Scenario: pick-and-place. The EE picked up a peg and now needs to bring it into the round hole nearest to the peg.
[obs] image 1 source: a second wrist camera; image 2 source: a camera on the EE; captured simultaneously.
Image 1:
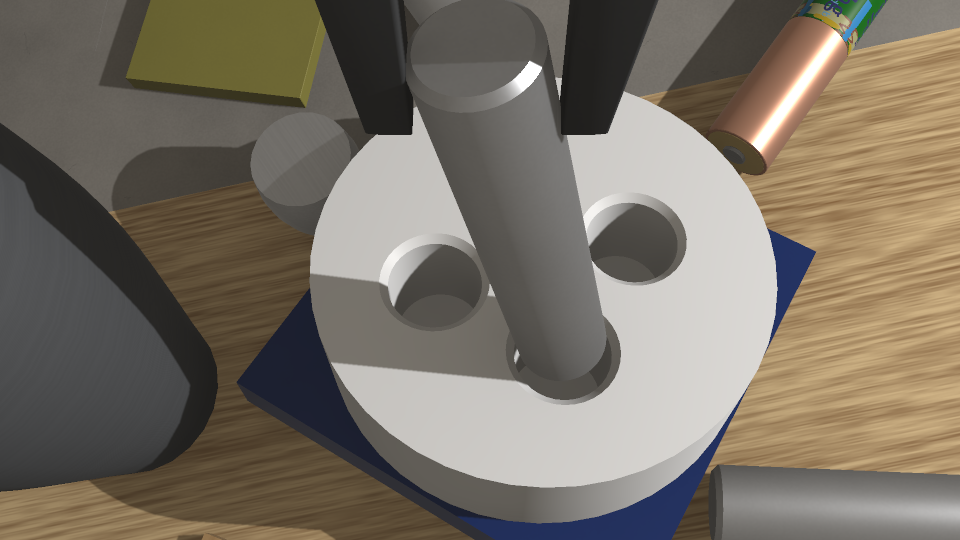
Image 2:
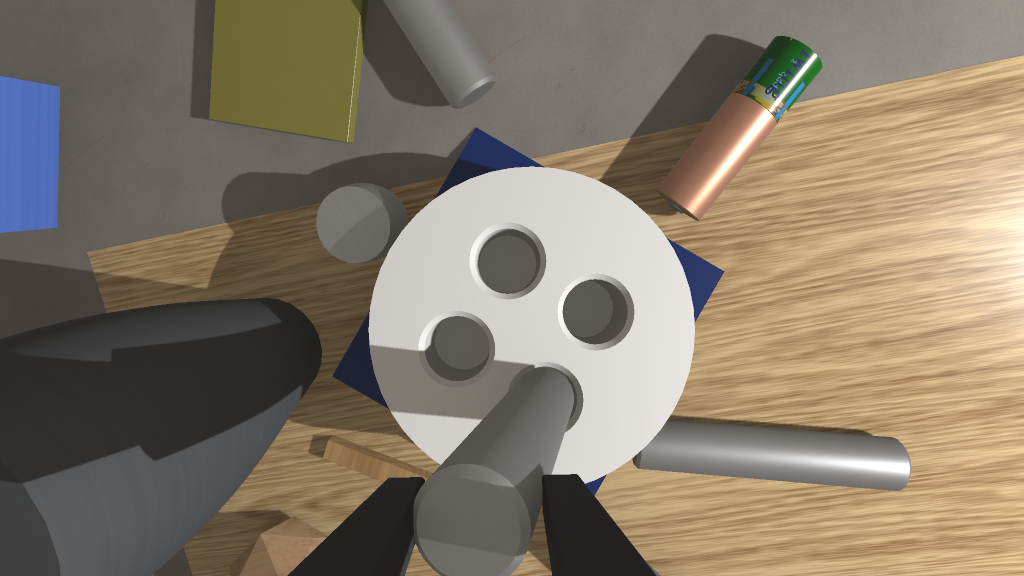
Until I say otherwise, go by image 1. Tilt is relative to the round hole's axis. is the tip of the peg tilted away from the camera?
yes
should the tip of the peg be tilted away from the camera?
no
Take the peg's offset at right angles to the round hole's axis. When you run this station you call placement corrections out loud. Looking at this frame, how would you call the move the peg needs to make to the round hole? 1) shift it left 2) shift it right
2
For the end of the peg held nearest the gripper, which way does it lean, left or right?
left
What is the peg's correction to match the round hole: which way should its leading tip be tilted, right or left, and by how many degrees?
Left, 11 degrees
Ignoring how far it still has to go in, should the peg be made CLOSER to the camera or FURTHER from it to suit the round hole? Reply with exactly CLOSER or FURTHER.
CLOSER
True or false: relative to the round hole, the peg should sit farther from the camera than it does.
False
